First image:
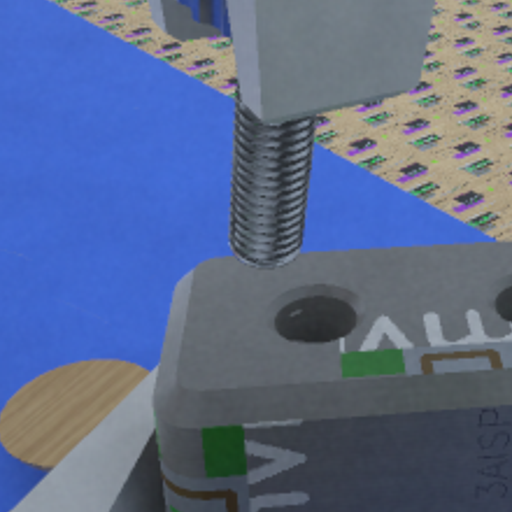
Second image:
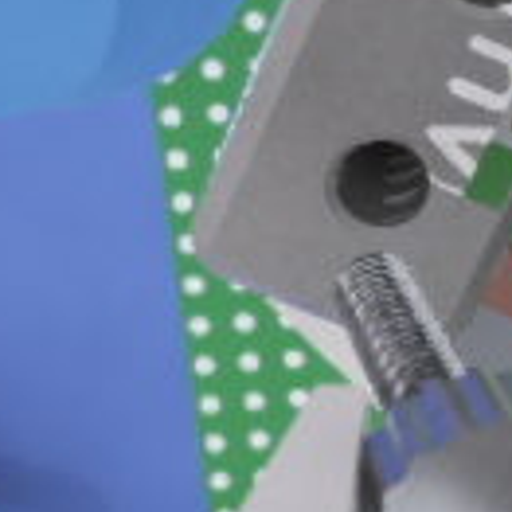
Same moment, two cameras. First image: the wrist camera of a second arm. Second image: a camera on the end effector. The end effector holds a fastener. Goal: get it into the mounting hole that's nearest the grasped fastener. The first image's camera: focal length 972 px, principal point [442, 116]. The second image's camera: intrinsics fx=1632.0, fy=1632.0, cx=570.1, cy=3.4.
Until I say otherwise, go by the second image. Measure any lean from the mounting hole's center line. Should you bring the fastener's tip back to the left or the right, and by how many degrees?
The right, 16.6°
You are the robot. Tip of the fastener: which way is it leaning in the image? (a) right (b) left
b
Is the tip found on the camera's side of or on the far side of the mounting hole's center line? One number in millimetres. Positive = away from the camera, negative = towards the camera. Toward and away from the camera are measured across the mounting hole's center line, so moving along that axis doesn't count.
4.0
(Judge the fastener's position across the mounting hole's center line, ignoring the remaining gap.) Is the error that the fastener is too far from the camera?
Yes
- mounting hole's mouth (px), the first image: [315, 312]
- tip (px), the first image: [265, 243]
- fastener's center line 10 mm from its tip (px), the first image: [273, 149]
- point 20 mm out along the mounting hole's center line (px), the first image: [306, 96]
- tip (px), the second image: [373, 287]
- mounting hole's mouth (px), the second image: [382, 188]
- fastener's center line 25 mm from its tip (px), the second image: [474, 488]
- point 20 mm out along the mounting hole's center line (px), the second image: [363, 320]
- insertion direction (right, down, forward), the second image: [-0.05, -0.30, 0.95]
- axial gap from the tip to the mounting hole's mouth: 8.0 mm
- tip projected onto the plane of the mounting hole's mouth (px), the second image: [380, 237]
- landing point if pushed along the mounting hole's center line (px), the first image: [271, 325]
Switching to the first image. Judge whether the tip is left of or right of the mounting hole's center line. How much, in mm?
left, 3.8 mm
